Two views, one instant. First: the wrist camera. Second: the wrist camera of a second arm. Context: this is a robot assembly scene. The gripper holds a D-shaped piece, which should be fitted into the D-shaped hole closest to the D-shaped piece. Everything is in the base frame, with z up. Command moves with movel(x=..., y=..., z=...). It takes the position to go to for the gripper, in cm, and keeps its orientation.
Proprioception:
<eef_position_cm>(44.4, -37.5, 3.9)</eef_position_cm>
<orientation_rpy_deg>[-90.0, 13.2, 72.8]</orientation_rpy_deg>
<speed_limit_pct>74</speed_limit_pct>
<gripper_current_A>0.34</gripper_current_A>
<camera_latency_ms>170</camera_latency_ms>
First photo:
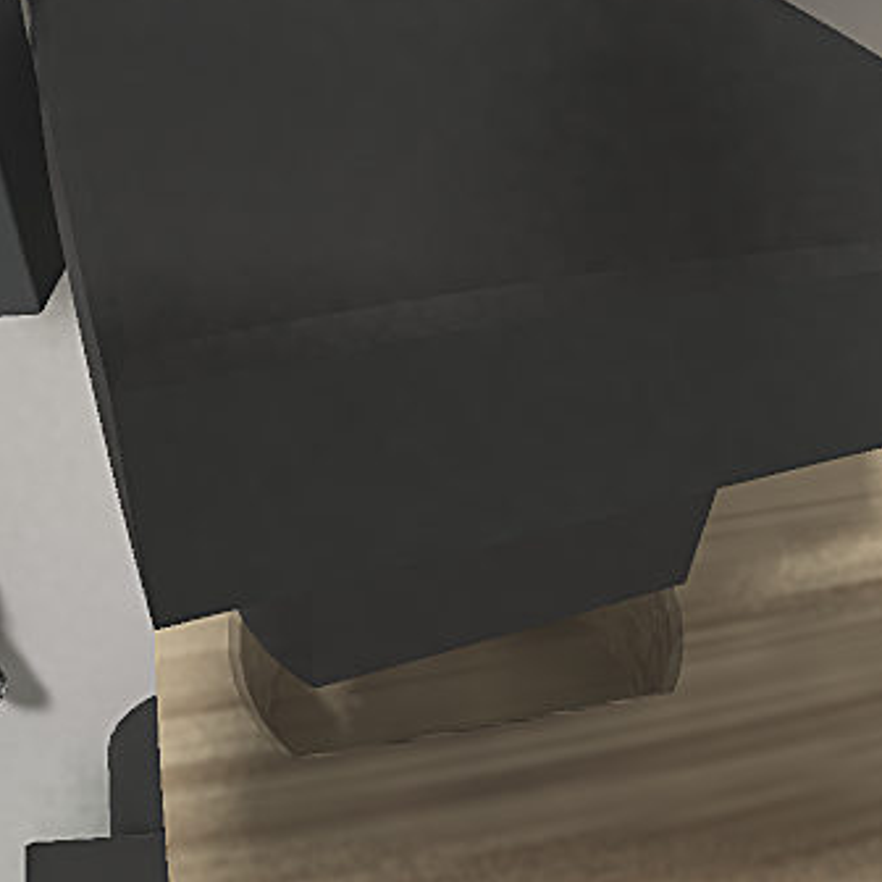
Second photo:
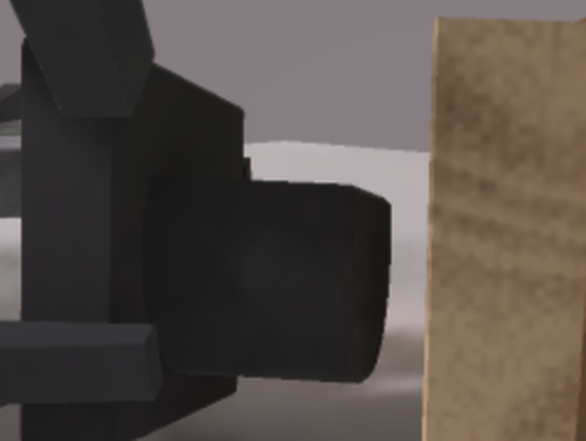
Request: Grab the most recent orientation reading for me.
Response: [-90.0, 13.2, 72.8]

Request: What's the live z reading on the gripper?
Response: 3.9

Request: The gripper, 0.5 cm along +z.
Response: movel(x=44.4, y=-37.5, z=4.4)
